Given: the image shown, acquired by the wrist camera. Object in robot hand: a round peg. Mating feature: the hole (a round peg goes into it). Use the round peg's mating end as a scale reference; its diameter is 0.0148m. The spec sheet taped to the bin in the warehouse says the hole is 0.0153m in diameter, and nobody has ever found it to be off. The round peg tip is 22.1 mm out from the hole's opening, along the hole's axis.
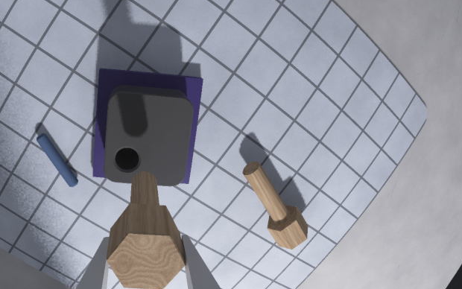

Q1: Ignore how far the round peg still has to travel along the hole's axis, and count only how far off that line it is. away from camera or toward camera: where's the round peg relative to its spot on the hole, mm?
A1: away from camera, 6.1 mm
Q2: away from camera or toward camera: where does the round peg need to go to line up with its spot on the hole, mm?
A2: toward camera, 6.1 mm
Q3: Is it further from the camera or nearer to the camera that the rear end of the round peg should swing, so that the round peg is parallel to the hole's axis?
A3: further
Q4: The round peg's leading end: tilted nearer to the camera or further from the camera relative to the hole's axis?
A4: further
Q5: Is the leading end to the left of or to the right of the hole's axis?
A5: right
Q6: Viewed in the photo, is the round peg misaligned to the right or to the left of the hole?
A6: Right
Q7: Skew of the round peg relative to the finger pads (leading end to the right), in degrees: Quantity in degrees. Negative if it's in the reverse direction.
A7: 0
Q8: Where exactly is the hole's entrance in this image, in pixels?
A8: (127, 159)
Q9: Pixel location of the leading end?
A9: (144, 182)
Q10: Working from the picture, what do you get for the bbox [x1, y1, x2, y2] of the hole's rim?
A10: [115, 148, 139, 170]
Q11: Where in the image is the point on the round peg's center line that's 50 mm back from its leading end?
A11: (145, 223)
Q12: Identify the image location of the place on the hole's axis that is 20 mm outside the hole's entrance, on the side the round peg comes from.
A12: (126, 171)
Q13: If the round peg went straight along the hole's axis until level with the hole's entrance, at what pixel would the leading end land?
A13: (143, 168)
